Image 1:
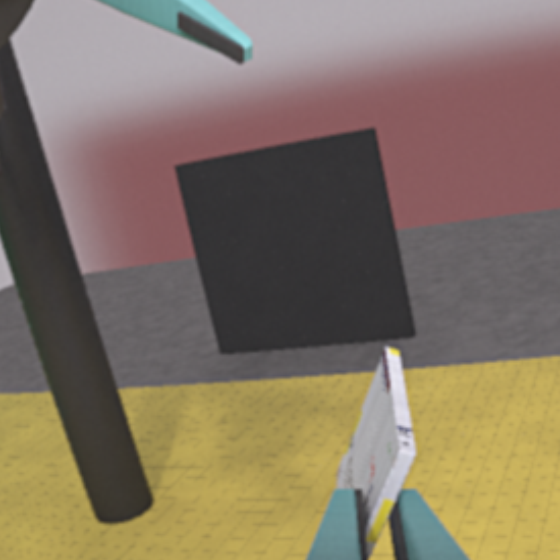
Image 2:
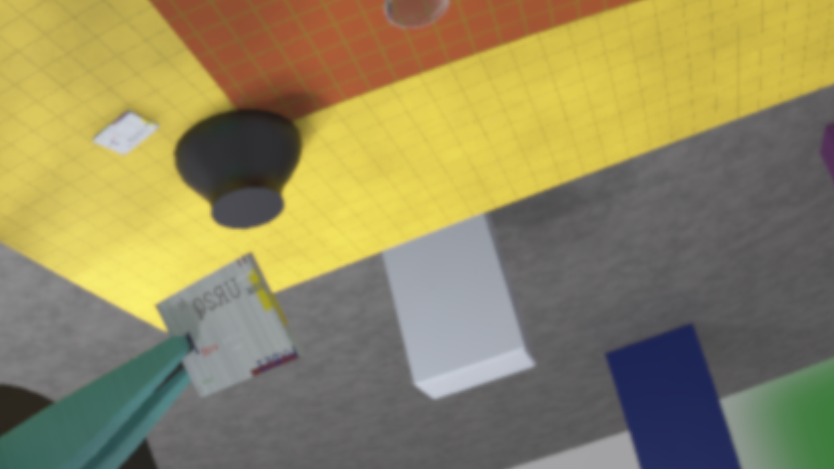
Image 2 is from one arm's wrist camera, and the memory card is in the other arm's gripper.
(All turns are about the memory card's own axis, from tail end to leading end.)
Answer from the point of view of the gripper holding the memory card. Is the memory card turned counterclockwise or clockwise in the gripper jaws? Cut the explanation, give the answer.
Clockwise
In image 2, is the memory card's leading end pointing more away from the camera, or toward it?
Toward
